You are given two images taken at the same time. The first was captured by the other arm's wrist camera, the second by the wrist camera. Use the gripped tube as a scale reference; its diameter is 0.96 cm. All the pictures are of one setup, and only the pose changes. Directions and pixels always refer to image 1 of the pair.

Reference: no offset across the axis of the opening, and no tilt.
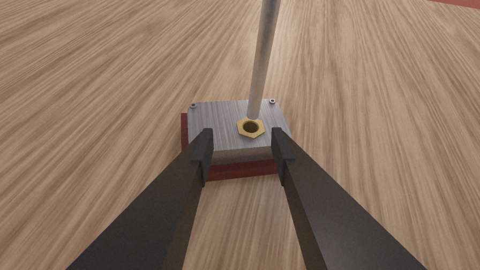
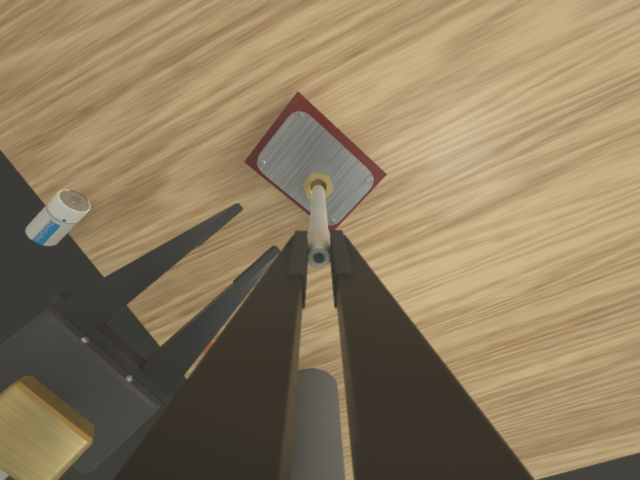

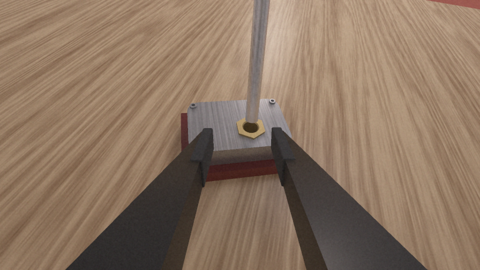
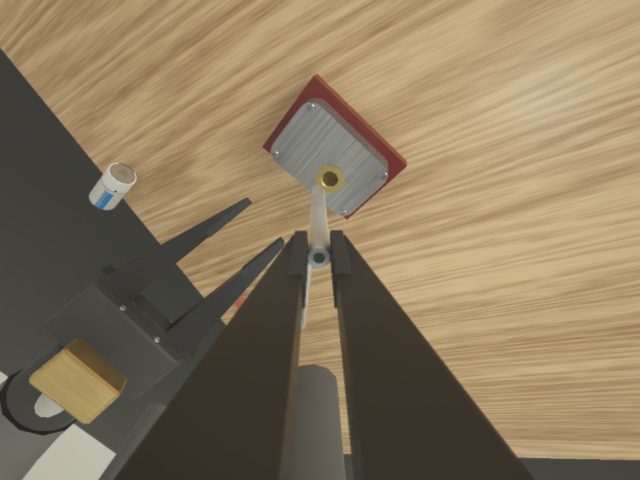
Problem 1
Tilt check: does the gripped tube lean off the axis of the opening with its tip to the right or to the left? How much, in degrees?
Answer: Right, 3.9°
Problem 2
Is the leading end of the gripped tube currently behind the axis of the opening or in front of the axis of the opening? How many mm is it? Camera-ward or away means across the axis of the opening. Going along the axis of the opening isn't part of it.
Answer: In front, 7.2 mm

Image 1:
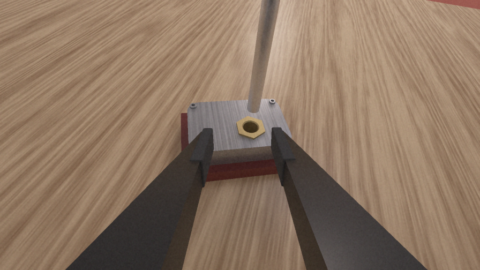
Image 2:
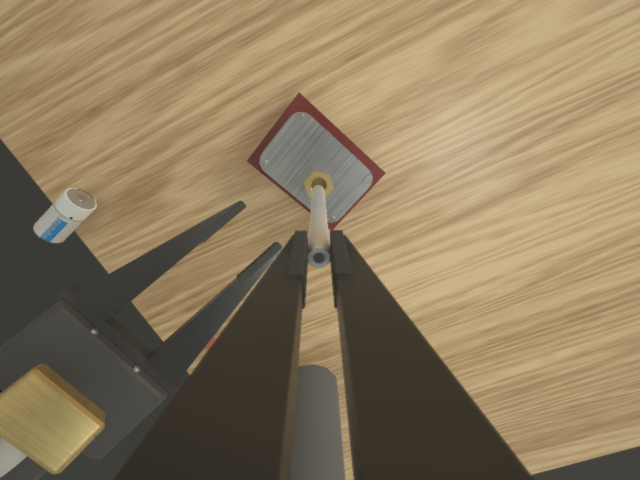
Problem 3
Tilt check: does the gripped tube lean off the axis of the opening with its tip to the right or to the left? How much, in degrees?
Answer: 0.0°
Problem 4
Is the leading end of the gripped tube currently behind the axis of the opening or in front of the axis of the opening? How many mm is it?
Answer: In front, 0.4 mm

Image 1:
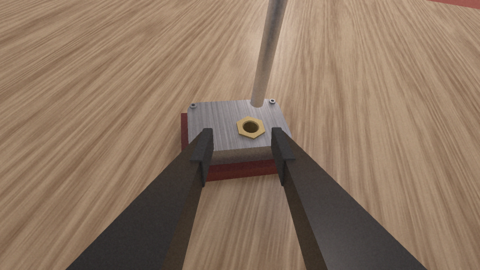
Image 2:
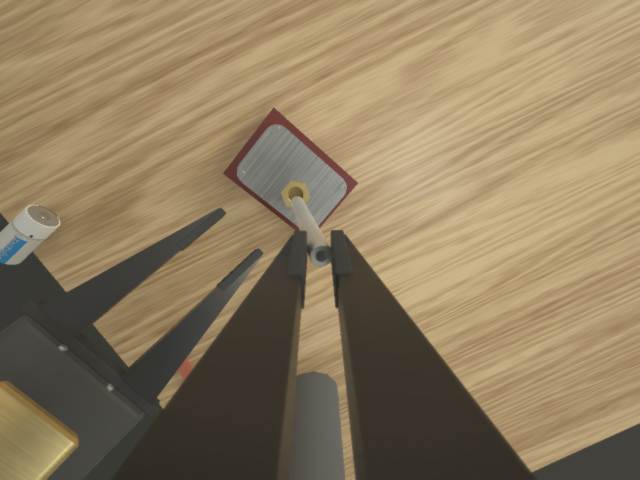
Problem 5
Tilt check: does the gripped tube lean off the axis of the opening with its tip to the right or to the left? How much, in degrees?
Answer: Left, 1.6°
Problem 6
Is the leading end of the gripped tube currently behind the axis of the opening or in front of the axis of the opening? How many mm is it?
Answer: In front, 1.0 mm
